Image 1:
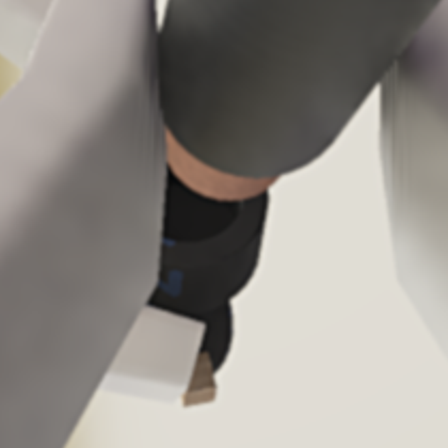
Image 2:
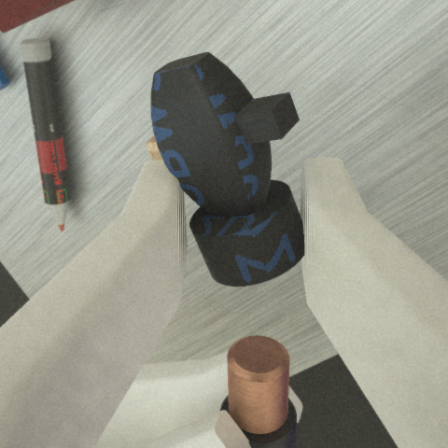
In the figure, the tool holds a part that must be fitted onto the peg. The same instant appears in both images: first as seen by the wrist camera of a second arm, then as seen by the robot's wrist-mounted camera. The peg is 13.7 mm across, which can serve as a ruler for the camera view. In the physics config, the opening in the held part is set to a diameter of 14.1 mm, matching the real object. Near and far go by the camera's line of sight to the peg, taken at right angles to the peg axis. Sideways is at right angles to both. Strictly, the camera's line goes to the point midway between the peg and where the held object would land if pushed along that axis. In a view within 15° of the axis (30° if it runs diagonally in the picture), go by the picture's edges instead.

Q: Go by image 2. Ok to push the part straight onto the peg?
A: Not yet. Tilt the part's back end 19° right and 7° to the near side, pivoting on its leading end. Shift the part 1.8 mm to the far side. Then push it straight on.
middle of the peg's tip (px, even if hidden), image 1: [226, 135]
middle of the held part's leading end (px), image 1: [184, 190]
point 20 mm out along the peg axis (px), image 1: [205, 179]
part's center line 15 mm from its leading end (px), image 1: [178, 256]
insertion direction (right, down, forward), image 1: [0.06, -0.37, -0.93]
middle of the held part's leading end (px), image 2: [259, 255]
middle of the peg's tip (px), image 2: [258, 353]
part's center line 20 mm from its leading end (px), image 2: [223, 166]
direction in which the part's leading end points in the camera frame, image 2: [0.38, 0.87, 0.32]
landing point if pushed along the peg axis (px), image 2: [258, 359]
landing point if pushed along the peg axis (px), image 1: [210, 129]

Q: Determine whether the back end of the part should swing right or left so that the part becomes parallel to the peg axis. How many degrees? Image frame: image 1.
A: 10° left

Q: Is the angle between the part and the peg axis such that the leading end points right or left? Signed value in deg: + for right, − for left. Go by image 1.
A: -10

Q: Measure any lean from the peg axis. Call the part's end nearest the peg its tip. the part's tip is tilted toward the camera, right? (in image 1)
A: no
